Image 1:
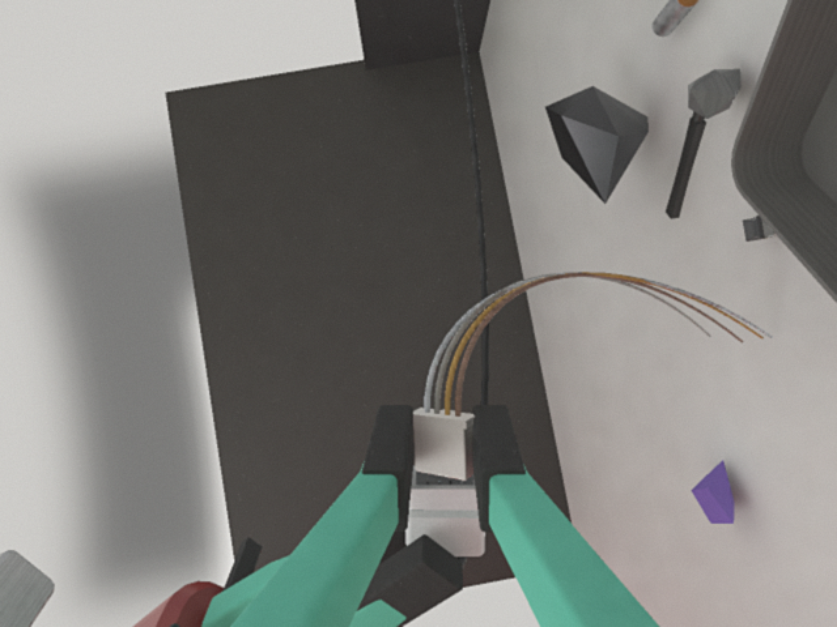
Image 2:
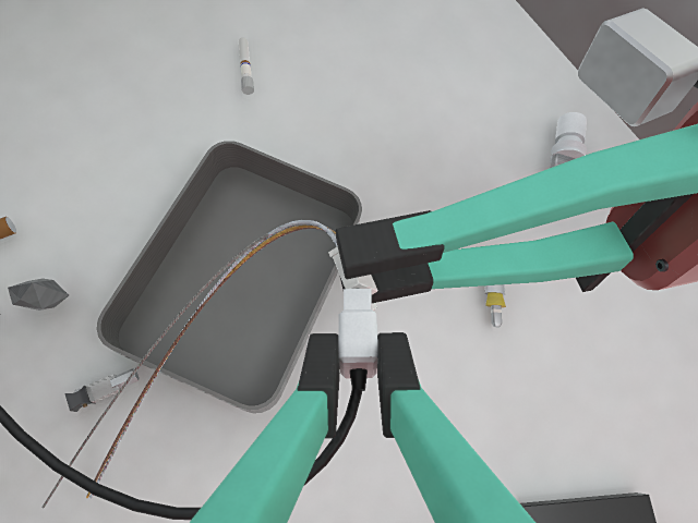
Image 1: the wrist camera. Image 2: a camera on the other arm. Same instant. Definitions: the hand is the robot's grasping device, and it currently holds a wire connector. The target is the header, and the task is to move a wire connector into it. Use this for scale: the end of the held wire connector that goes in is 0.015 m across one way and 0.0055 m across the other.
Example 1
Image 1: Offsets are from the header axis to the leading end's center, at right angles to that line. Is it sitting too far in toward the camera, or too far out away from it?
Too far in toward the camera

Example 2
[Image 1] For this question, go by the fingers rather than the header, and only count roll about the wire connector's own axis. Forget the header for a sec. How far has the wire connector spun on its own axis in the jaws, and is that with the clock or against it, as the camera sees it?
30 degrees with the clock

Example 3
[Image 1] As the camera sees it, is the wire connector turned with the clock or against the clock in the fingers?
with

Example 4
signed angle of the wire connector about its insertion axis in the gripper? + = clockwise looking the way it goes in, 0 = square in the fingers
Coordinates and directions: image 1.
+30°

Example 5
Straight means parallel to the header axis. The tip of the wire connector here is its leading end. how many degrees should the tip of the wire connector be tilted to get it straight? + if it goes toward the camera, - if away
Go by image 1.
-20°

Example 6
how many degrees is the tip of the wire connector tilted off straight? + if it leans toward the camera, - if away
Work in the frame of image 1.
+20°

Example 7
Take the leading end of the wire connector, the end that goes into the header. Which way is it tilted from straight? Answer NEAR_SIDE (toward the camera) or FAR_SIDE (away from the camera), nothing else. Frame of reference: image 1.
NEAR_SIDE

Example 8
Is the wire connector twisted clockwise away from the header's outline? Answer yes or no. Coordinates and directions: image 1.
Yes

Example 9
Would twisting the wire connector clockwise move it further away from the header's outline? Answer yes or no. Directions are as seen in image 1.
Yes

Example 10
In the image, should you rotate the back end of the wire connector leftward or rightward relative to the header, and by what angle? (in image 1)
Rightward, 2°

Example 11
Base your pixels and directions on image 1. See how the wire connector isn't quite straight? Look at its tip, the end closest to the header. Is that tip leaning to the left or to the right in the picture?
Right
